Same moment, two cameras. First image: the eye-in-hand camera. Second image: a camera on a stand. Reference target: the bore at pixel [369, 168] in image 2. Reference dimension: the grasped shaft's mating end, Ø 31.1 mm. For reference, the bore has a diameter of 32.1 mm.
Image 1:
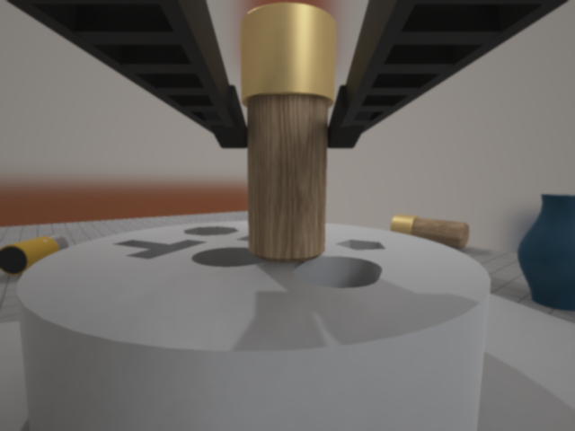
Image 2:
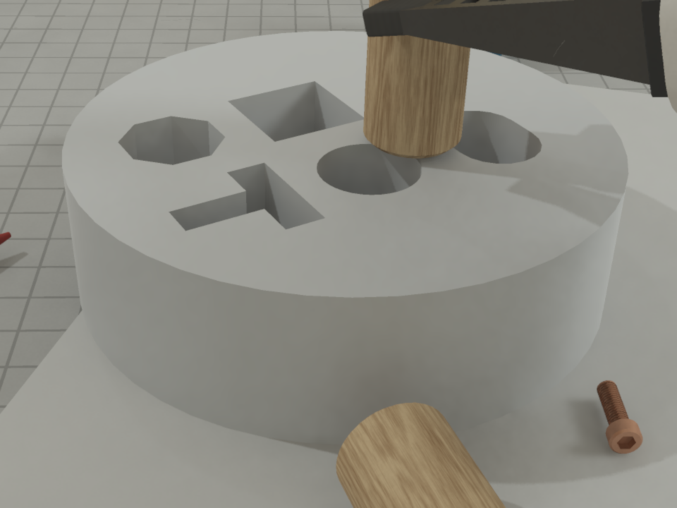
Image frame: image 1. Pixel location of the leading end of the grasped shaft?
[286, 253]
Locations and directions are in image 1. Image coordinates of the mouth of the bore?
[232, 255]
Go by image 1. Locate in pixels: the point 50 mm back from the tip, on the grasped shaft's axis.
[287, 127]
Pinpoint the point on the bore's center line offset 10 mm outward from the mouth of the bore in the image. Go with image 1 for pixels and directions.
[231, 231]
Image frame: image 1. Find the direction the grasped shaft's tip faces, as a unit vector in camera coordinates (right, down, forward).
[-0.01, 0.99, 0.13]
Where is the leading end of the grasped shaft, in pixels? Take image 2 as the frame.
[411, 137]
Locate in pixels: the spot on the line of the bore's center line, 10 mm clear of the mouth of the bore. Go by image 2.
[370, 139]
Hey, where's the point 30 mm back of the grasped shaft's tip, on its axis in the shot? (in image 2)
[418, 49]
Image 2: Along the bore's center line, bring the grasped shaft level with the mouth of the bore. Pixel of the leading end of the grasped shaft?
[411, 142]
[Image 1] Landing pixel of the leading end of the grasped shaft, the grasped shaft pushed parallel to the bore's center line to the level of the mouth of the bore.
[286, 256]
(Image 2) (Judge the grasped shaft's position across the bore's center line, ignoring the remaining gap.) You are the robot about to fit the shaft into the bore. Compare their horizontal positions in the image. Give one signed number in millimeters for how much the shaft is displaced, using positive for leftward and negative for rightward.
-12.7 mm
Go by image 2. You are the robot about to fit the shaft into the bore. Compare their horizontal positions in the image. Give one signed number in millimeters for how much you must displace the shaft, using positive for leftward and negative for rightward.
+12.7 mm
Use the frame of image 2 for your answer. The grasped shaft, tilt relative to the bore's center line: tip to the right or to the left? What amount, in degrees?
Left, 1°
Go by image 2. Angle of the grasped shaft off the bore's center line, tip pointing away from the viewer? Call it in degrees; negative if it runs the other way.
1
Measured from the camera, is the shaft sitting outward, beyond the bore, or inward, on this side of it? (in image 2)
Outward
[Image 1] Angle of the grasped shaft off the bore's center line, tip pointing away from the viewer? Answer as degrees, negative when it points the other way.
1
